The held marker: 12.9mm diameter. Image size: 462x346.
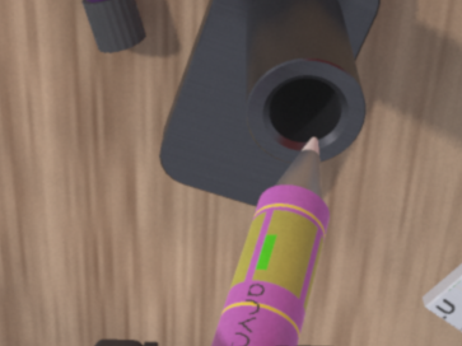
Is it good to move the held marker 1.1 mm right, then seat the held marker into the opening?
Not yet. That move goes the wrong way. Swing the held marker's back end 16.2 degrees right and 12.5 degrees towards the camera, pivoting on its leading end. Move the held marker 1.1 mm left. Then push it straight in.
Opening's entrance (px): [305, 114]
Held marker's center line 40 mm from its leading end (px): [266, 305]
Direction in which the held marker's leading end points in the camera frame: [0.29, -0.69, 0.66]
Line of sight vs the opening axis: 27.6 degrees
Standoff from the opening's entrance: 10.8 mm
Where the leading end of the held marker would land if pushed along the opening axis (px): [310, 114]
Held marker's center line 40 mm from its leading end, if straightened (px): [331, 266]
